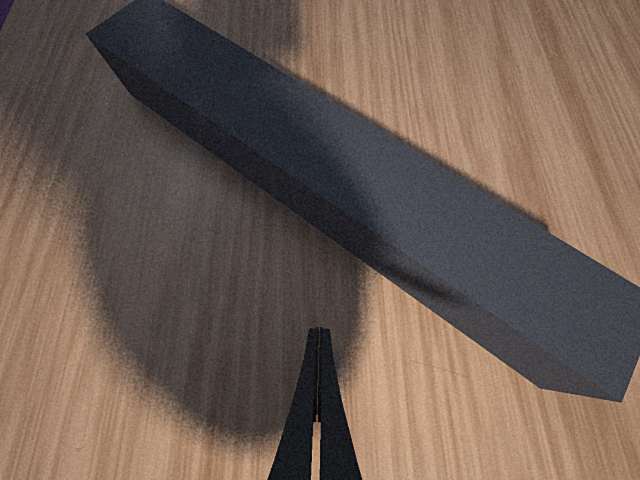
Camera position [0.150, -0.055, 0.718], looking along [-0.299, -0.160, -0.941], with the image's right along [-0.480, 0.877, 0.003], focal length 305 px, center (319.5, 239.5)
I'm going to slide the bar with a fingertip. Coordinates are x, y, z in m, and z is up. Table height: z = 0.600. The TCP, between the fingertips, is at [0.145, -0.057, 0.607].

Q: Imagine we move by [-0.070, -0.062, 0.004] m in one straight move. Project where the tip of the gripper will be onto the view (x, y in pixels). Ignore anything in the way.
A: [271, 115]

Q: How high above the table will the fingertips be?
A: 0.011 m

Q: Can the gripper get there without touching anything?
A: No.

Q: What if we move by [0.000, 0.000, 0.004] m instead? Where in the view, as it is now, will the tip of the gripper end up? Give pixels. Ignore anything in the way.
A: [319, 334]

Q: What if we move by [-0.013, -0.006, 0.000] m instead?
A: [322, 295]

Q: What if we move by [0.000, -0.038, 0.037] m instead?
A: [187, 252]
